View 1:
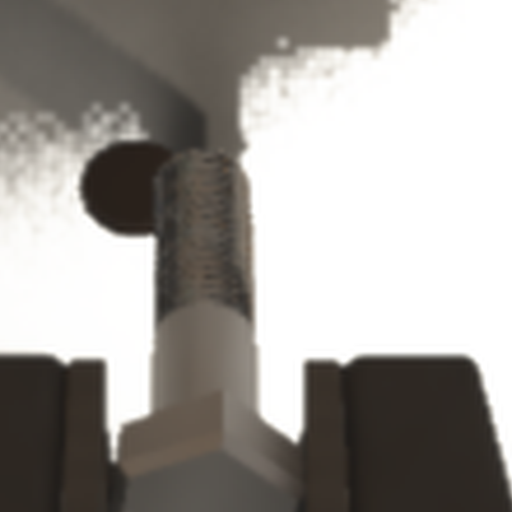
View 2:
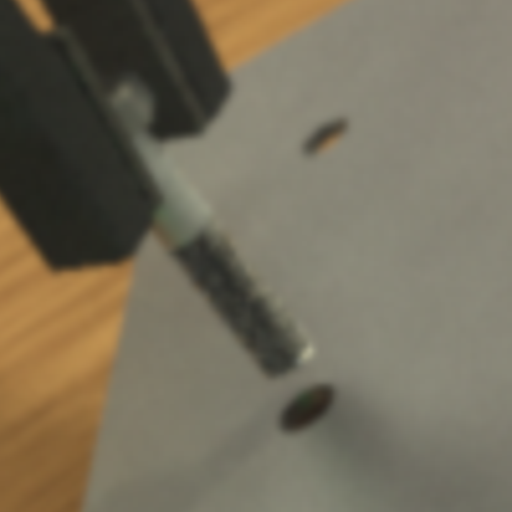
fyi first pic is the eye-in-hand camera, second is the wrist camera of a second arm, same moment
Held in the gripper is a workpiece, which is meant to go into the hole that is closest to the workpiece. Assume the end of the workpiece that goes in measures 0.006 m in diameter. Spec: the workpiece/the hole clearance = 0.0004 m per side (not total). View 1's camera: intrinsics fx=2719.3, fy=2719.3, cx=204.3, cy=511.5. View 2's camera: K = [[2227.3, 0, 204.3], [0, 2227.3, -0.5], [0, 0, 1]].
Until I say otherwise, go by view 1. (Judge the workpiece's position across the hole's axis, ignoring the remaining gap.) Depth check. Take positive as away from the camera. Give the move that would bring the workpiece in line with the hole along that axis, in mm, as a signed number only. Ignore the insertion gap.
+2

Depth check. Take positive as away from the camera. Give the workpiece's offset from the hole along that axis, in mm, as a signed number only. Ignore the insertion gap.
-2

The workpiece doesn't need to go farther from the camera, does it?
Yes, it does.

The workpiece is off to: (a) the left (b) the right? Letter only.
b
